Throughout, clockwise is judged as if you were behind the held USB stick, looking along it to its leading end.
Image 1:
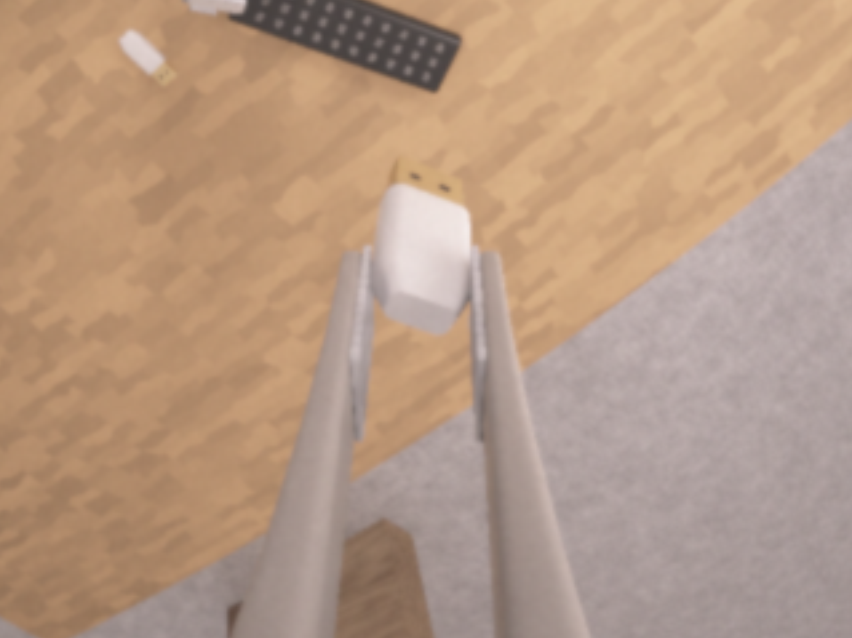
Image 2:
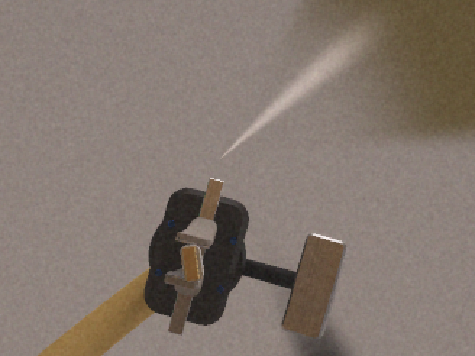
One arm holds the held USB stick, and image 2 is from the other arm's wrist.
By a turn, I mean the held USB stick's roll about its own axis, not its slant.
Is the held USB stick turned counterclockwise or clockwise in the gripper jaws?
Clockwise
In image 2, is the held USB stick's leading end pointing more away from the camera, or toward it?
Toward
